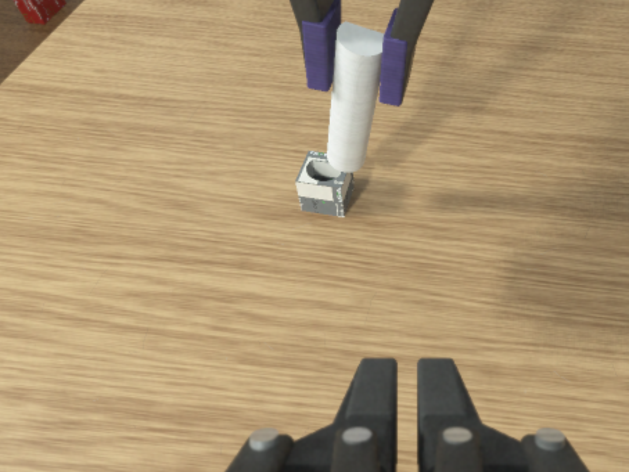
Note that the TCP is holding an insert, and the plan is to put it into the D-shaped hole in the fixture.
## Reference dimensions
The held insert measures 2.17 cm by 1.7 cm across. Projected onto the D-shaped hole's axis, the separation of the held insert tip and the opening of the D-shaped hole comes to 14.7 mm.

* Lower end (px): [346, 157]
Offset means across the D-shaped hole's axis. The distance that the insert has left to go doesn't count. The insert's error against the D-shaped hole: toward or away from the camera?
Toward
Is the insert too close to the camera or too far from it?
Too close
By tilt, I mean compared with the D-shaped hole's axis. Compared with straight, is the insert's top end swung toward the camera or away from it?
The top end is swung toward the camera.
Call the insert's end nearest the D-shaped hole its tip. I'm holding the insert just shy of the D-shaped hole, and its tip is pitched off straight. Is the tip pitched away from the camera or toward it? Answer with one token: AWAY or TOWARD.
AWAY
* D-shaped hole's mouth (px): [324, 168]
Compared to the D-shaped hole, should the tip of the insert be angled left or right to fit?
Right.
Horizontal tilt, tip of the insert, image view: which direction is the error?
Left
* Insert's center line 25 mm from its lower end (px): [350, 125]
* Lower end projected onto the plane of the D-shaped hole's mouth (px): [347, 176]
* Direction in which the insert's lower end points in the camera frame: [-0.21, 0.40, 0.89]
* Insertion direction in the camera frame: [-0.04, 0.56, 0.83]
